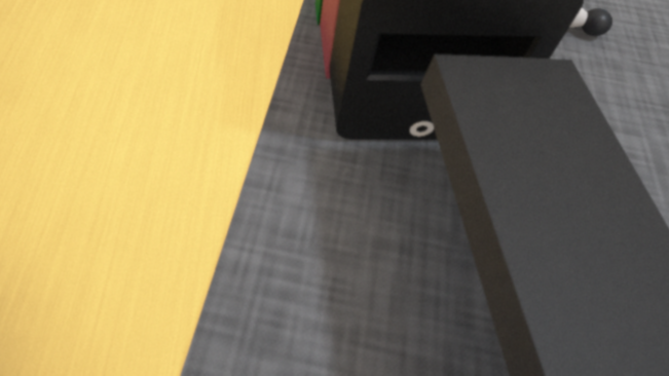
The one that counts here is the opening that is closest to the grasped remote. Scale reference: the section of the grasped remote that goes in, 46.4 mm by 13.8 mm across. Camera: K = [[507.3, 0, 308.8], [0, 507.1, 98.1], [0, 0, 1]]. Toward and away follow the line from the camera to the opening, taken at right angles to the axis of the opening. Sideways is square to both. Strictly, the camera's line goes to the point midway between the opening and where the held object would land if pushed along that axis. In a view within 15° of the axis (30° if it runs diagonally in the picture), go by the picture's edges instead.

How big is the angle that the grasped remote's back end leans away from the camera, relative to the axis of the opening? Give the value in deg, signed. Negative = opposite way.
1.1
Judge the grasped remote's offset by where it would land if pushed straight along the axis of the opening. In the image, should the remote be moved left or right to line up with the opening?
Left
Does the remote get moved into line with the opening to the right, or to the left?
left
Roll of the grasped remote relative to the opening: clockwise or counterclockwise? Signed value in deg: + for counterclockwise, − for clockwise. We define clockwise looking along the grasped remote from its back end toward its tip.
-3.6
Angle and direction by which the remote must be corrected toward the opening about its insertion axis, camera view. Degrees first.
3.6° counterclockwise
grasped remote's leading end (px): (495, 71)
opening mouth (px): (451, 58)
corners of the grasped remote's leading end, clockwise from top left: (434, 54), (571, 59), (549, 87), (420, 84)
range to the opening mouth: 17.9 cm
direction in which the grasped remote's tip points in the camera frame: [-0.09, -0.77, 0.63]
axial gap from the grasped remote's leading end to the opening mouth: 9.5 mm
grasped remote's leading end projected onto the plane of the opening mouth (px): (487, 51)
